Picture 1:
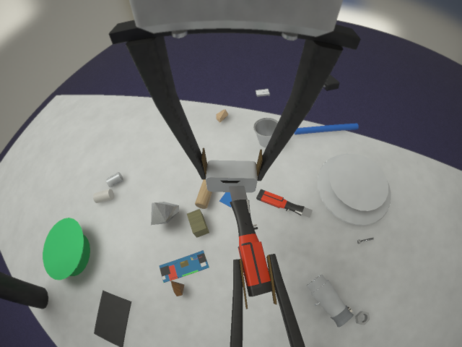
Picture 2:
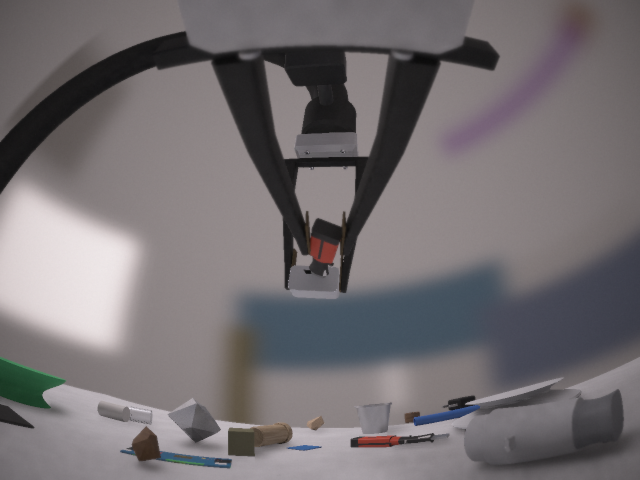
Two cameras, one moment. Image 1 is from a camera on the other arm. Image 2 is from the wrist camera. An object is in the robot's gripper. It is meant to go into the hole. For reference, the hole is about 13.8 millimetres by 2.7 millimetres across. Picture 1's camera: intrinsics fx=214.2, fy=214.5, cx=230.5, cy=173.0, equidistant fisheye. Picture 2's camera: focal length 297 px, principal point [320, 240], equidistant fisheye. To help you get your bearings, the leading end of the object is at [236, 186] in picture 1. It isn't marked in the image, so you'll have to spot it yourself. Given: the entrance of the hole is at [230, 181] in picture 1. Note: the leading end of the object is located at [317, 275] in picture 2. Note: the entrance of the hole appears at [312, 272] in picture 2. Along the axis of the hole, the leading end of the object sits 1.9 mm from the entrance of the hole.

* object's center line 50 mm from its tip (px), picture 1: [251, 252]
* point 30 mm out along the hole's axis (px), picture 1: [229, 219]
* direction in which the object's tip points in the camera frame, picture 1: [-0.20, -0.86, 0.47]
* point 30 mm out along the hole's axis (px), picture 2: [305, 253]
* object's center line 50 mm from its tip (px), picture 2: [323, 250]
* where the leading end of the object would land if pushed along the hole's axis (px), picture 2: [318, 276]
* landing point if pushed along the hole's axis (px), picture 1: [236, 184]

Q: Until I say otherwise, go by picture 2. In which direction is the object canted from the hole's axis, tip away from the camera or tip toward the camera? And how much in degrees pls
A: away, 11°

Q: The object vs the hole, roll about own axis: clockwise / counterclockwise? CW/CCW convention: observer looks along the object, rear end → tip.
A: clockwise

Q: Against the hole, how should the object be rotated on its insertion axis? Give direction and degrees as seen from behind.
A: Anticlockwise 16°

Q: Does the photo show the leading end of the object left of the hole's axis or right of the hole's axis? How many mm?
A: right, 3 mm

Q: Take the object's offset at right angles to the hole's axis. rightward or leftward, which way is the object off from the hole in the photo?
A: rightward

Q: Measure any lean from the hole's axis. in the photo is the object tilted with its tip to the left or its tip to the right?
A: left

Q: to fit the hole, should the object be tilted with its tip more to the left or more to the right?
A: right

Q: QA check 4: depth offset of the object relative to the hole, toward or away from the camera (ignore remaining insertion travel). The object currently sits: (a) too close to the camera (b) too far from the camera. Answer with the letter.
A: a

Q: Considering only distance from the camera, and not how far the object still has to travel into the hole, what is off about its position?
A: It is too close to the camera

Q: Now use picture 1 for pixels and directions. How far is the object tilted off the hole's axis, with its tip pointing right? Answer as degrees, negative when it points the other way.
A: -13
